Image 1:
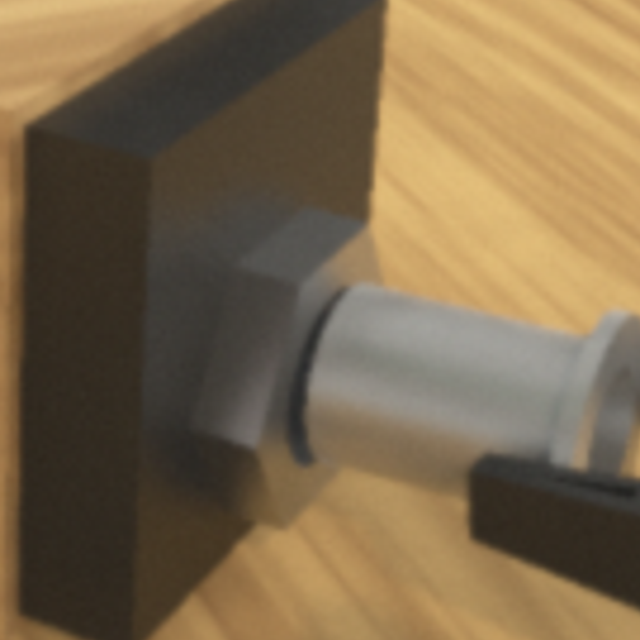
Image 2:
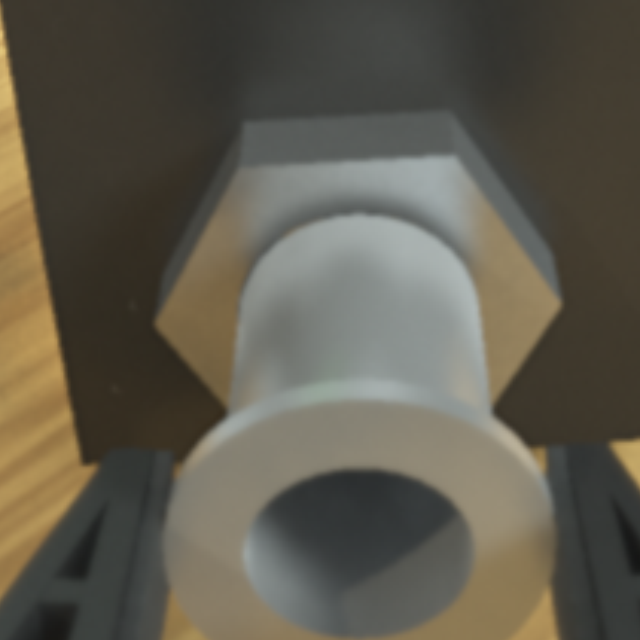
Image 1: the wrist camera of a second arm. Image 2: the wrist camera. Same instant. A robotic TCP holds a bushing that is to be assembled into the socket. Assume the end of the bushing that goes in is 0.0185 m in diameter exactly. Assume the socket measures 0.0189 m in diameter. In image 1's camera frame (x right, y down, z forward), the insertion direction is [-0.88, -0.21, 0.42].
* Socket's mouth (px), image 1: [327, 376]
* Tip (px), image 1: [345, 372]
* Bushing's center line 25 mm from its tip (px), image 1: [580, 433]
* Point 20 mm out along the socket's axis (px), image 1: [510, 432]
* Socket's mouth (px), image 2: [357, 315]
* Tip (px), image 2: [359, 319]
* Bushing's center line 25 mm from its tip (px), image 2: [359, 526]
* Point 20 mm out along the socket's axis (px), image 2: [357, 481]
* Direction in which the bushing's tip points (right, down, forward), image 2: [0.07, -0.41, 0.91]
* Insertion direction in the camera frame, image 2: [0.07, -0.44, 0.89]
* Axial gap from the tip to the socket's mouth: 1.9 mm
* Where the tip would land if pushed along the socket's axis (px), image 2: [359, 305]
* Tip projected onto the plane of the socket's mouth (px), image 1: [329, 367]

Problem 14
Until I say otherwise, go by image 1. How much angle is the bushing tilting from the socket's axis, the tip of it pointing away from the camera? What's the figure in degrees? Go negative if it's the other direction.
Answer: 1
